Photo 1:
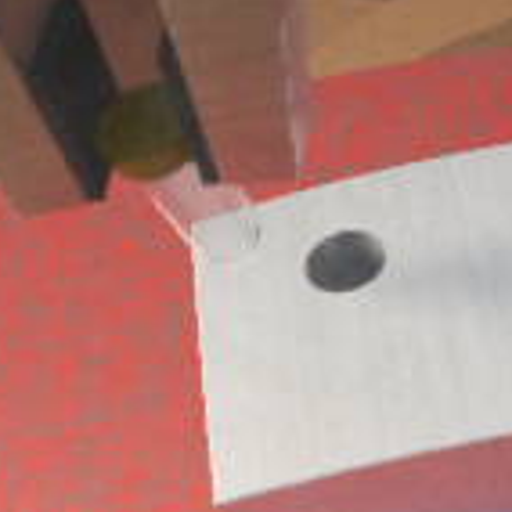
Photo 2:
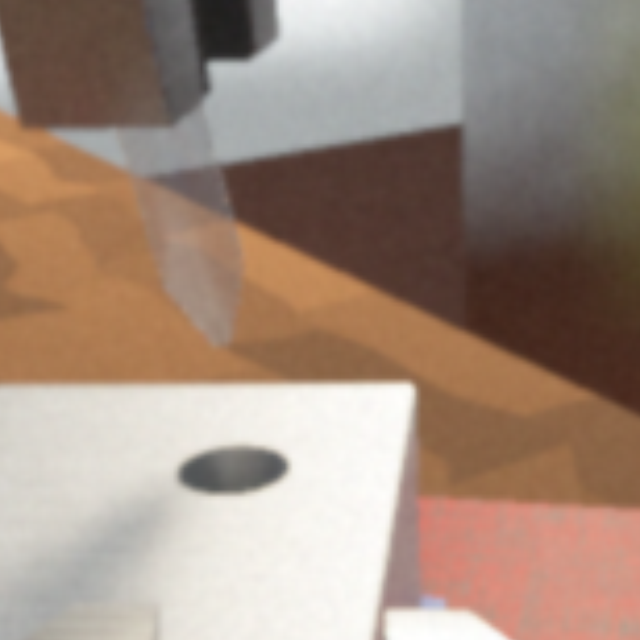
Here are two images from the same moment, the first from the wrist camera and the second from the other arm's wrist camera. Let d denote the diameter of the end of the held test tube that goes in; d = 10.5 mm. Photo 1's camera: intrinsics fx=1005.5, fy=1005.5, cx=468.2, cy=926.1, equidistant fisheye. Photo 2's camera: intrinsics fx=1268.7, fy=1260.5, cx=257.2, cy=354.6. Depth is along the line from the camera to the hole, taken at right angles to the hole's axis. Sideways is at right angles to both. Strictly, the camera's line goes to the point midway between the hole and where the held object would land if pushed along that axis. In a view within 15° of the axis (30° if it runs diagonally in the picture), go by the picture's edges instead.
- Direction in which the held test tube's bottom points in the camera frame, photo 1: [0.10, -0.18, 0.98]
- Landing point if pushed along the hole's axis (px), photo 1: (267,296)
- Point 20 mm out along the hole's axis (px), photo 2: (219,309)
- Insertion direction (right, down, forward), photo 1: [0.13, 0.00, 0.99]
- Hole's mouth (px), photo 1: (345,260)
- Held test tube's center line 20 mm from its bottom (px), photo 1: (201,199)
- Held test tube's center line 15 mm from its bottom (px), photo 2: (190,228)
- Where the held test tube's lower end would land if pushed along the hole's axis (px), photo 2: (229,422)
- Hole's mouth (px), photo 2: (233,469)
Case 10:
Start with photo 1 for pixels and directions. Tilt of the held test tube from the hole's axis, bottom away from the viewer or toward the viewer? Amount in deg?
10° away
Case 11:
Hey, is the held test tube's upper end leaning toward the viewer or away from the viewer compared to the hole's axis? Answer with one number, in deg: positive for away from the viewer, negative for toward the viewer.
-10
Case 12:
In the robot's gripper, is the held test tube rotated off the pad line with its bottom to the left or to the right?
Right
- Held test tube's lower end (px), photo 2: (222,342)
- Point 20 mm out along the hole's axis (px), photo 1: (312,184)
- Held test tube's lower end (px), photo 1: (245,259)
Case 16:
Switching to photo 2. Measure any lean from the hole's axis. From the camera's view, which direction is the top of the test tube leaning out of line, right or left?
Left
